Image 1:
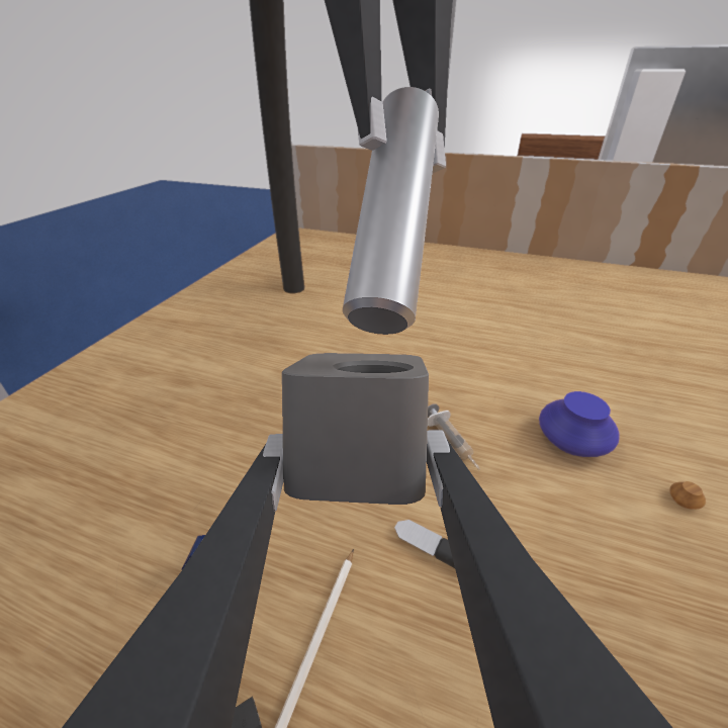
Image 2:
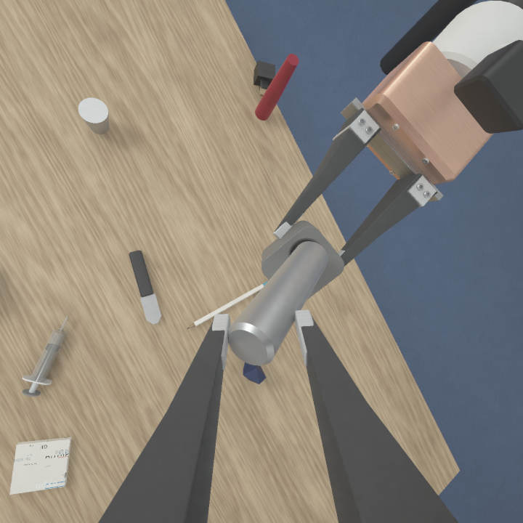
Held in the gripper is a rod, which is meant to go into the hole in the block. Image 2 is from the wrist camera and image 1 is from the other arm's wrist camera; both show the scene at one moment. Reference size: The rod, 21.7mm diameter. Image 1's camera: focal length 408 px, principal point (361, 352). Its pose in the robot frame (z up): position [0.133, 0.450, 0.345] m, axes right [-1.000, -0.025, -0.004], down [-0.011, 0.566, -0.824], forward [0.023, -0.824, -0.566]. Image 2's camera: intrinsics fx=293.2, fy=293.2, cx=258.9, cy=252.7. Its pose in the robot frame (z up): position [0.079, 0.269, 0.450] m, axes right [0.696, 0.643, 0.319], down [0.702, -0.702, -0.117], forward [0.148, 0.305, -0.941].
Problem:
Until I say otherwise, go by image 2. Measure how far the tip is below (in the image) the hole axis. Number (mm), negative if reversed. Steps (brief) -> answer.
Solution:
Tip at (312, 255), hole at (306, 255)
Gap along the axis ≈ 13.8 mm
Pushed straight in, it lands at (308, 251)
Its miss has a component of 4.6 px up in the image
Scale that way ≈ 1.43 px/mm
Offset = 4.6 / 1.43 = 3.2 mm
Final answer: -3.2
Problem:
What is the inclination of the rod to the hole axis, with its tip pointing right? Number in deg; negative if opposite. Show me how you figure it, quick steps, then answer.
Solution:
Tip at (312, 255)
50 mm back along its center line: (282, 298)
If it were straight, that would be at (329, 280)
The difference has a component of 44.6 px left
At about 2.07 px/mm, that's 44.6 / 2.07 = 21.5 mm
Its rear end leans asin(21.5 / 50) = 25° that way, so its tip points right
Final answer: 25
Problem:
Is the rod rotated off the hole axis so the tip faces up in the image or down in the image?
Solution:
Up
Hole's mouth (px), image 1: (372, 366)
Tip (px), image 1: (377, 321)
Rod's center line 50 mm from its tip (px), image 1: (397, 188)
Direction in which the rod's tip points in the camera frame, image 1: [-0.15, 0.92, -0.36]
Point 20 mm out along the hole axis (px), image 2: (310, 263)
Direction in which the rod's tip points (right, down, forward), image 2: [0.44, -0.42, 0.79]
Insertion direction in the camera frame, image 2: [0.01, -0.22, 0.98]
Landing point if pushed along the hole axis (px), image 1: (377, 368)
